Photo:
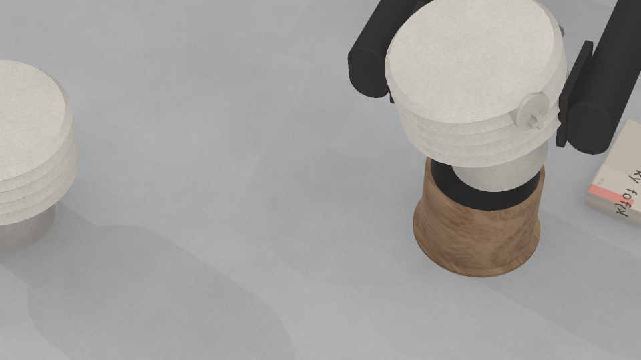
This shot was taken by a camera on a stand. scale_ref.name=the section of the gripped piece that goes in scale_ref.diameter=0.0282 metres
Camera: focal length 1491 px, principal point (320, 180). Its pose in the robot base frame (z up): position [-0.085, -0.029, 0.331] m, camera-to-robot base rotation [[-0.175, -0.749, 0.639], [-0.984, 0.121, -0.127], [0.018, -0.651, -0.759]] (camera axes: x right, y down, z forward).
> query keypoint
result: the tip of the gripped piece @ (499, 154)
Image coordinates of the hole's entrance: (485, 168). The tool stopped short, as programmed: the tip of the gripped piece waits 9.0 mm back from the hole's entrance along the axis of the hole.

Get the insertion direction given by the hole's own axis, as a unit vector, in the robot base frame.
[0.00, 0.00, -1.00]
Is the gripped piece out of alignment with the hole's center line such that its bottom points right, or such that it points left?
Right
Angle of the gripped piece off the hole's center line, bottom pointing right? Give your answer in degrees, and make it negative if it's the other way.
15
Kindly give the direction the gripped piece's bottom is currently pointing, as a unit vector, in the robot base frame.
[-0.01, -0.28, -0.96]
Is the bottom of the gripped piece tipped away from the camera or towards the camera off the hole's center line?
Away
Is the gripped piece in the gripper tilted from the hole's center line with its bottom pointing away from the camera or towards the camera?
Away
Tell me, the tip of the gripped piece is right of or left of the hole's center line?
Right
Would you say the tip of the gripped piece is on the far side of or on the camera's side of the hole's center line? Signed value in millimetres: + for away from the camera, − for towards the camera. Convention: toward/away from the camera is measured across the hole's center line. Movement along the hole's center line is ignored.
-2
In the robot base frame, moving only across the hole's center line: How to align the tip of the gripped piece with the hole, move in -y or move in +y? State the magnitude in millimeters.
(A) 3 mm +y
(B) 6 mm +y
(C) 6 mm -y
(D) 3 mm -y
A
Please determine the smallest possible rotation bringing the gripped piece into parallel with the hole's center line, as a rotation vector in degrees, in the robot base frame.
[16, -1, 0]
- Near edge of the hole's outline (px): (478, 209)
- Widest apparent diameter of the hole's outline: 110 px
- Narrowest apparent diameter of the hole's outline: 81 px
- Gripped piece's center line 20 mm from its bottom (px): (487, 110)
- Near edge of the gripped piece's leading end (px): (495, 191)
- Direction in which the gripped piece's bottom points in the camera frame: [0.26, 0.60, 0.76]
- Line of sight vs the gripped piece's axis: 39°
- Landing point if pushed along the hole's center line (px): (496, 175)
